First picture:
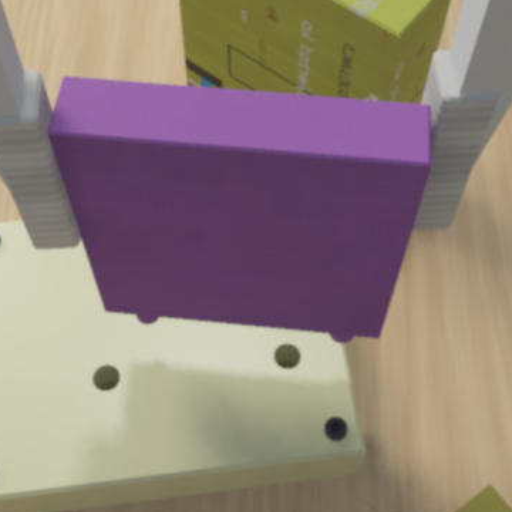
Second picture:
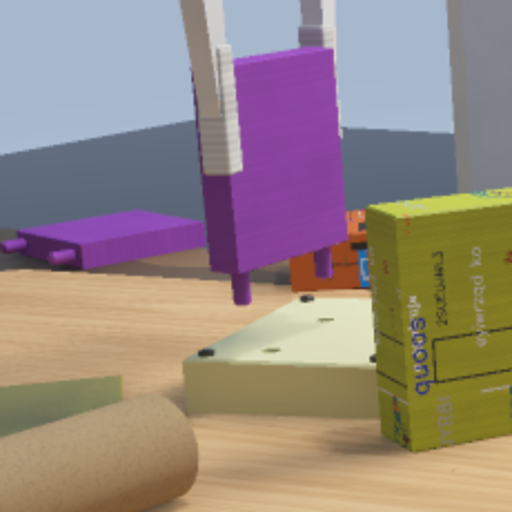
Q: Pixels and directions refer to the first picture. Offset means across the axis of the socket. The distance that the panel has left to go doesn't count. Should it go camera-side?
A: Yes.

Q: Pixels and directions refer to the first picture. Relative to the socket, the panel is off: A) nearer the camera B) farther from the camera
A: B

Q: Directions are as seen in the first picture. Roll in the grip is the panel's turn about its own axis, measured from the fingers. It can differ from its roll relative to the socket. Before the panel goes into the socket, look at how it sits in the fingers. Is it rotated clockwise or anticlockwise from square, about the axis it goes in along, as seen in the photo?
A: It's rotated clockwise from square.

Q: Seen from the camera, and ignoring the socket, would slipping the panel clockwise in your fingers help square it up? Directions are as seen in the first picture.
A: No

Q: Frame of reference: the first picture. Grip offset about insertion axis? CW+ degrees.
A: +9°

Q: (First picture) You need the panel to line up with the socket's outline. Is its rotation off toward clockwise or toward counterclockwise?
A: It's off toward clockwise.

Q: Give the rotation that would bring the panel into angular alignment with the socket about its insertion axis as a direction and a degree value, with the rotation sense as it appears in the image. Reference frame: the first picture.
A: anticlockwise 13 deg

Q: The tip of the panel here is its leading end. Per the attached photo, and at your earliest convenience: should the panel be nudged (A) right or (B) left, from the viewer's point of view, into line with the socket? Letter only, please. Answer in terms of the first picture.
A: B
